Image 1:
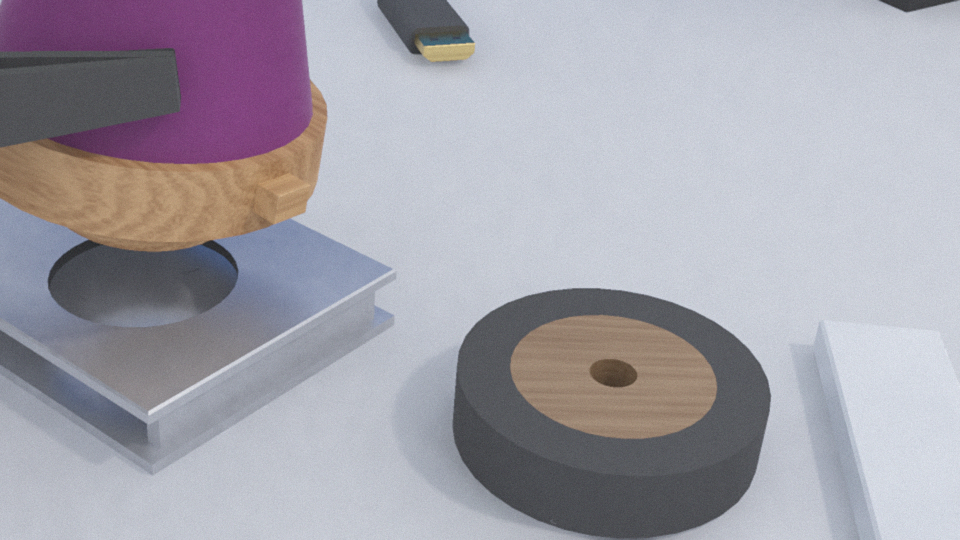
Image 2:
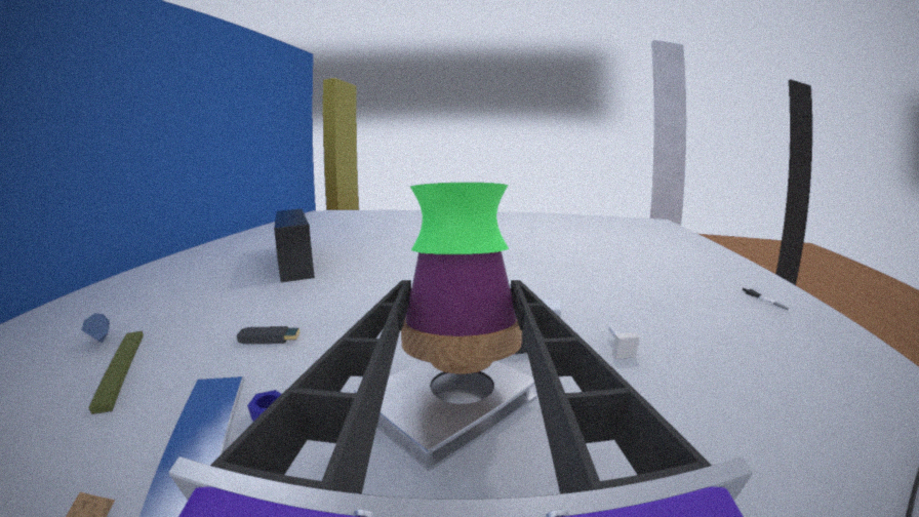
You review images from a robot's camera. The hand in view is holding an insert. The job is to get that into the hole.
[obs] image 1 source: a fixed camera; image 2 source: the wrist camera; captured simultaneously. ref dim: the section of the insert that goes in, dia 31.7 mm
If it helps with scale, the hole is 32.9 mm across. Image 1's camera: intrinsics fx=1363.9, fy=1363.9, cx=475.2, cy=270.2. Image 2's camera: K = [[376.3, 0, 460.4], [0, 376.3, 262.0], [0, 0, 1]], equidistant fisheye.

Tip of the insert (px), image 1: (141,205)
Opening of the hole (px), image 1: (144,274)
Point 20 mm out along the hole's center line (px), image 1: (137,174)
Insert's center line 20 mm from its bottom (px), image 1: (150,100)
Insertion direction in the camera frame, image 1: [-0.07, 0.85, 0.53]
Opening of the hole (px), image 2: (462,384)
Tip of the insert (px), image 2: (461,361)
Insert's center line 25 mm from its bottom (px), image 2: (460,312)
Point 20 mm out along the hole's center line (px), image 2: (462,350)
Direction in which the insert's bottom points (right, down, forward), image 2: [0.01, 0.99, 0.13]
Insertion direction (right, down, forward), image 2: [0.01, 0.96, 0.27]
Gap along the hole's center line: 13.9 mm
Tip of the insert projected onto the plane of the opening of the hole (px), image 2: (461,384)
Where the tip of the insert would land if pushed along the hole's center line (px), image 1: (146,273)
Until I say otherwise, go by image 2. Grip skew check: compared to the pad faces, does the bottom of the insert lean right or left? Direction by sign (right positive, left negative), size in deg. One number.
1
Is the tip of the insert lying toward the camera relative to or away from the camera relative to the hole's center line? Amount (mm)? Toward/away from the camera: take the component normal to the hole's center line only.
Away, 0.3 mm
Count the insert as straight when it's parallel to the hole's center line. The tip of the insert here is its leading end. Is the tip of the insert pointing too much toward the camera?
Yes
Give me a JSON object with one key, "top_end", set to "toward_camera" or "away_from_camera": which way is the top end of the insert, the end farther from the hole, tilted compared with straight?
{"top_end": "away_from_camera"}
